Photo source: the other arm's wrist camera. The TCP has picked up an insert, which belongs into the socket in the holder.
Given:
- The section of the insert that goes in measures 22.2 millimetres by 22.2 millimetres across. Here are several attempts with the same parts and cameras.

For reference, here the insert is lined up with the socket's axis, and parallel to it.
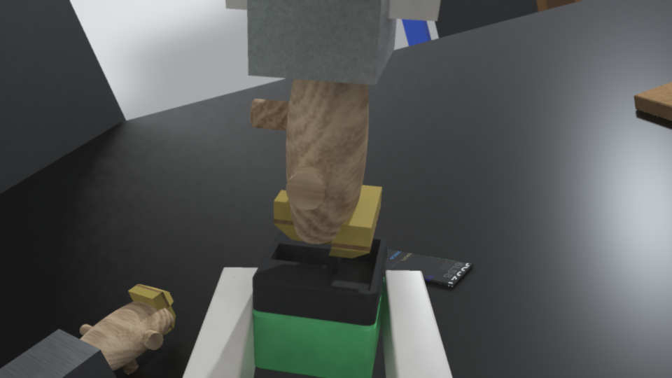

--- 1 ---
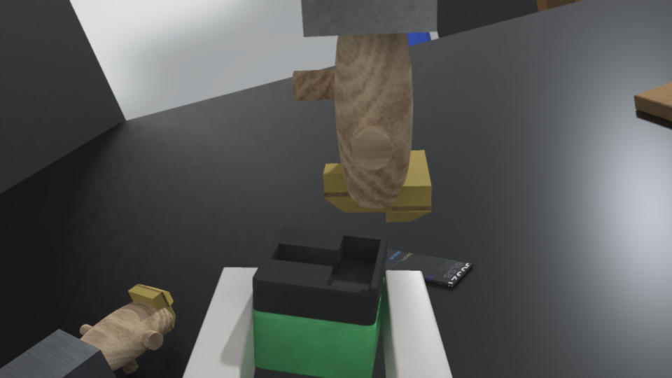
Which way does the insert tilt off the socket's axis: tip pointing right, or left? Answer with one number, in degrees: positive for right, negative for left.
5
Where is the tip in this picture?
(376, 208)
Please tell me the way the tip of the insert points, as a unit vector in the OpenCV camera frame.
[0.05, 0.93, 0.37]

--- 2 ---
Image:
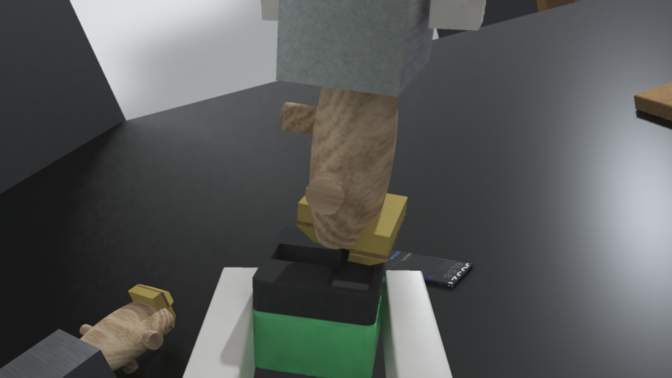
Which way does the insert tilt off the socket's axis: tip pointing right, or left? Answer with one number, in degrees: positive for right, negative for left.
-2
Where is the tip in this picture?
(346, 244)
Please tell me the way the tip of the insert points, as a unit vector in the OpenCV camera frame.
[-0.07, 0.92, 0.38]

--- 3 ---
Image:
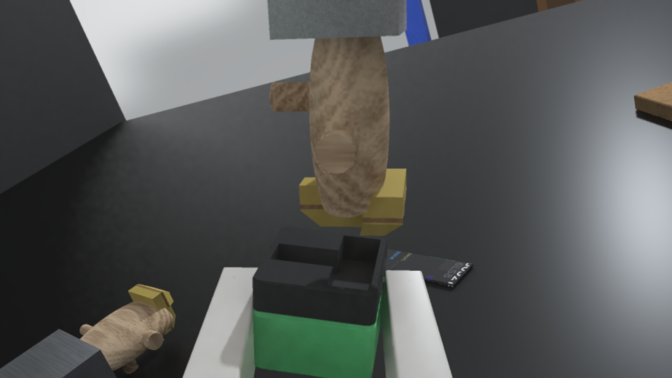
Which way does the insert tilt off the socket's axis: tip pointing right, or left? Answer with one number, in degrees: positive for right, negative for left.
4
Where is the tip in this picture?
(353, 223)
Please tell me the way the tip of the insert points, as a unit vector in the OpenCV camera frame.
[0.04, 0.96, 0.28]
